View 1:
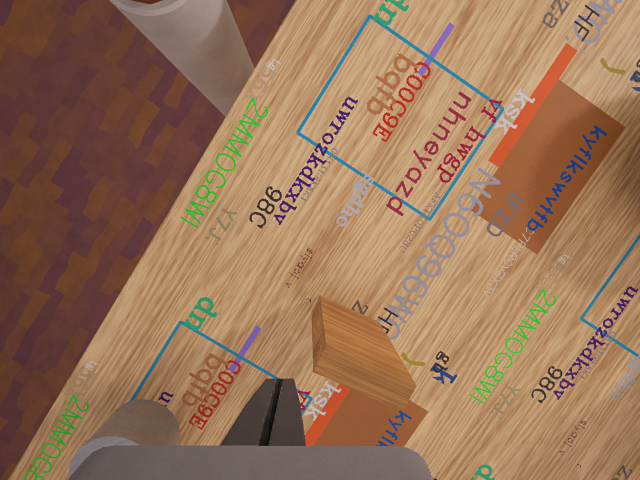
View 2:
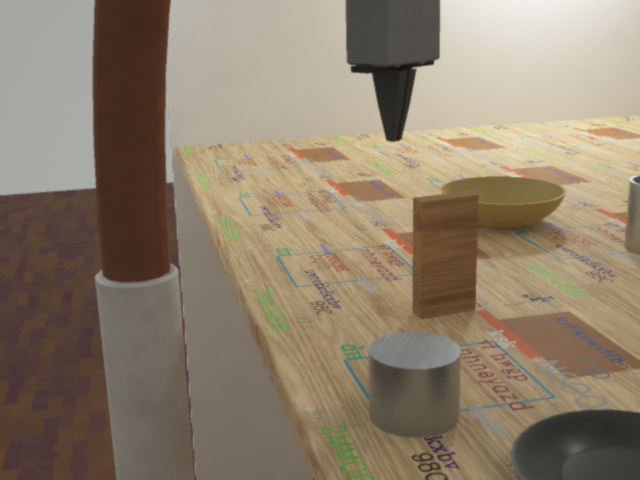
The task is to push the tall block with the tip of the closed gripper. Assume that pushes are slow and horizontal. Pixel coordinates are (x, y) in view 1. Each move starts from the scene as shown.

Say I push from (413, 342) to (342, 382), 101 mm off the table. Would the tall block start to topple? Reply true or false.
true

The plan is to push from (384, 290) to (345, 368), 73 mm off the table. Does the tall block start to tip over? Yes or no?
Yes
